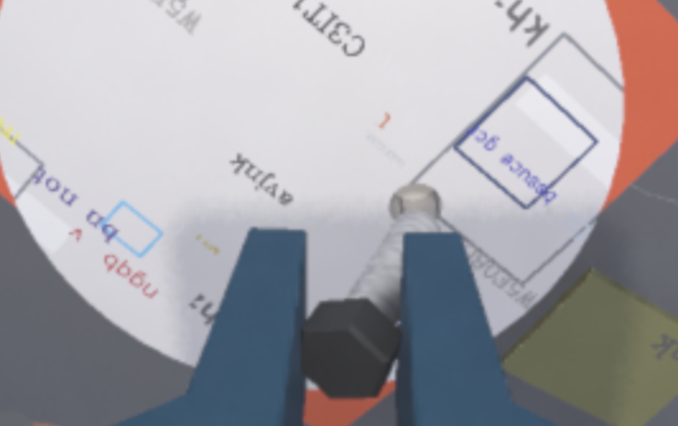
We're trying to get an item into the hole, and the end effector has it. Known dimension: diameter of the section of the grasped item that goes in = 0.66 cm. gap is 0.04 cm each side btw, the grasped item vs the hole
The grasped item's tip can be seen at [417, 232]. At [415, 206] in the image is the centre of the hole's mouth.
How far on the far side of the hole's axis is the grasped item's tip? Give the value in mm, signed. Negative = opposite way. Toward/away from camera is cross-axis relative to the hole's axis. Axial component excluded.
+0.6
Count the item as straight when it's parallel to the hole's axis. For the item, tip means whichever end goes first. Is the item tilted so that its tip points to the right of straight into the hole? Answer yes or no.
yes
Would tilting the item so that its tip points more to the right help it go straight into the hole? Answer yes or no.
no
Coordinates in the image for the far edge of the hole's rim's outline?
[417, 229]
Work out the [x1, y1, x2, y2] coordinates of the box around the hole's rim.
[388, 183, 442, 229]
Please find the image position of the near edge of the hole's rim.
[413, 183]
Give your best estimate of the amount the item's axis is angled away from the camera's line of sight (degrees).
33°
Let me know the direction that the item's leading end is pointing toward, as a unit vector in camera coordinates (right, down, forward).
[0.34, -0.24, 0.91]
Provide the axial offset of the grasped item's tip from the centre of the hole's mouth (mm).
6.2 mm
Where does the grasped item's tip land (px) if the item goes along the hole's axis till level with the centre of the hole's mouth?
[415, 210]
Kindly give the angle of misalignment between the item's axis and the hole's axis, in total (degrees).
18°
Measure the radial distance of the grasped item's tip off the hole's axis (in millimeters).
0.6 mm
